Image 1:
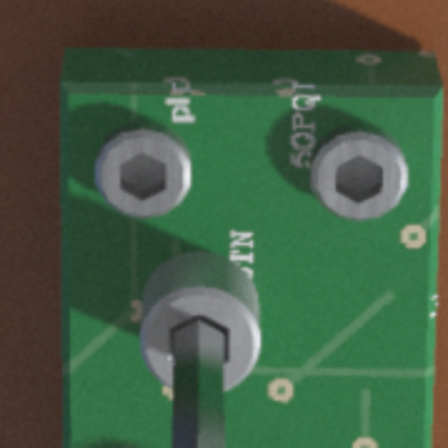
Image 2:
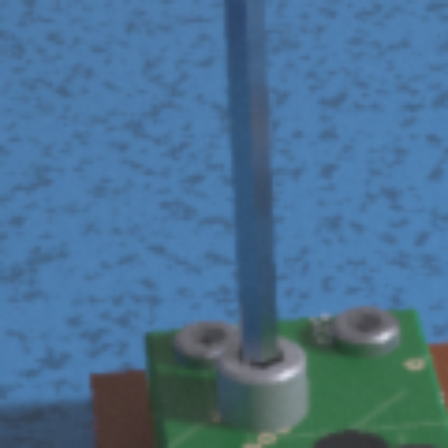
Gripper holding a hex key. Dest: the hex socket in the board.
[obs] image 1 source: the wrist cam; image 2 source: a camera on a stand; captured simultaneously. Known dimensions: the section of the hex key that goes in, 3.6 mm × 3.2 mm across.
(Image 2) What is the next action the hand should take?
It's lined up and straight, so push it straight in.

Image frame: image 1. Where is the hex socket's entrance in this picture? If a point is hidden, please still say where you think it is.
[199, 344]

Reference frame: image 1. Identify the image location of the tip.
[198, 344]

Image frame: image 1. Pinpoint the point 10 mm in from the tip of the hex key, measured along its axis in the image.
[198, 425]

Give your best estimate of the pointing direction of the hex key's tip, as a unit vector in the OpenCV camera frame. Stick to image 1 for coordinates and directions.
[0.03, -0.24, 0.97]

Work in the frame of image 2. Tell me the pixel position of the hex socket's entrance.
[260, 355]

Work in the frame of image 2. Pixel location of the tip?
[259, 354]

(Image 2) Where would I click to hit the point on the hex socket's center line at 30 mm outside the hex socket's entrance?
[246, 35]

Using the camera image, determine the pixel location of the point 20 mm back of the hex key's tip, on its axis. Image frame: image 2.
[250, 144]

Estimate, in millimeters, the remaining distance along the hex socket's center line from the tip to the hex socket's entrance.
0 mm

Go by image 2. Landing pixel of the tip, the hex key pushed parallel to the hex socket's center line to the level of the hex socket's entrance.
[259, 355]

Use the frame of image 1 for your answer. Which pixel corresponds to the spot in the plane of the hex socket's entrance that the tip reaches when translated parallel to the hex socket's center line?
[198, 343]
